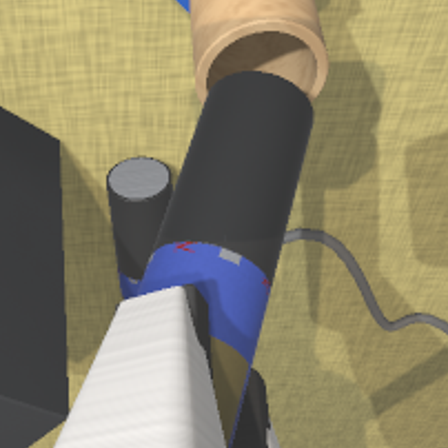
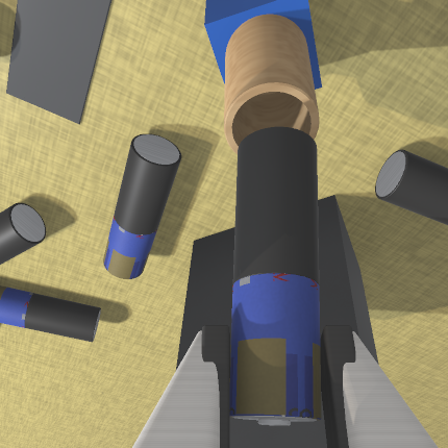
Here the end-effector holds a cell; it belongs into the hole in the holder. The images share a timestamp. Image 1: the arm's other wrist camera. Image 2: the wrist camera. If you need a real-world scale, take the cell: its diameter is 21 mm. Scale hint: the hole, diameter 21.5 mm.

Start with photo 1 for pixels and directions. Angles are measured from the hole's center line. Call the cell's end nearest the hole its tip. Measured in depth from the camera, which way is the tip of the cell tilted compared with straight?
Toward the camera

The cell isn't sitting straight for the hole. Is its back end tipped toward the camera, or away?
Away

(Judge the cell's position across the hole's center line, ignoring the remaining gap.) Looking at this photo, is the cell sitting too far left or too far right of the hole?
It's sitting too far left.

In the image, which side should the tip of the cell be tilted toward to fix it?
Left

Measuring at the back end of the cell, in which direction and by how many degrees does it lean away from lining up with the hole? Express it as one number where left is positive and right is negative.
+18°

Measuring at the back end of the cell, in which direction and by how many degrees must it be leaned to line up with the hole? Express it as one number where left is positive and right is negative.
-18°

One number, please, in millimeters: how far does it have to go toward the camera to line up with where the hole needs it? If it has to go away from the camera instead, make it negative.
+1.6 mm

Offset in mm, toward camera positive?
-1.6 mm
